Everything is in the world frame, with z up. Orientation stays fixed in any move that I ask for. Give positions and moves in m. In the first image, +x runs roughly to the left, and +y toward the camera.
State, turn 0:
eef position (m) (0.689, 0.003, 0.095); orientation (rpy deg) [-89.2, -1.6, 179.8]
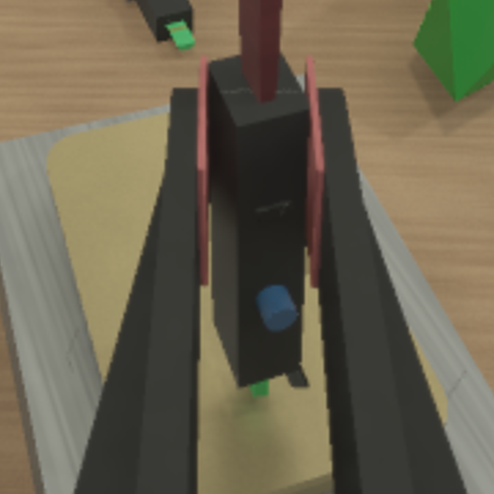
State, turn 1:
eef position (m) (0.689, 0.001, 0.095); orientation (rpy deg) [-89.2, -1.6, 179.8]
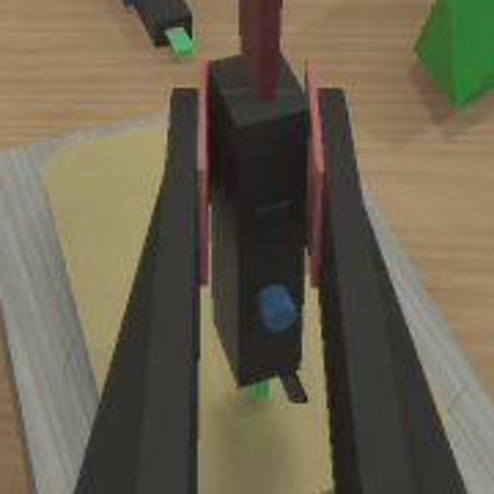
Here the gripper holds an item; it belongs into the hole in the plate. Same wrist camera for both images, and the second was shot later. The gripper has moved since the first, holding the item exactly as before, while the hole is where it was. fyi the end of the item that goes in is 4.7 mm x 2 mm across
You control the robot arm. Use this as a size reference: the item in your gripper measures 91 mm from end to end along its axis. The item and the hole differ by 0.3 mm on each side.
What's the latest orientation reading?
[-89.2, -1.6, 179.8]
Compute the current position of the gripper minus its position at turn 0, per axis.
(0.000, -0.002, 0.000)
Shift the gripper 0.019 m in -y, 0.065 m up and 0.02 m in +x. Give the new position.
(0.709, -0.018, 0.160)
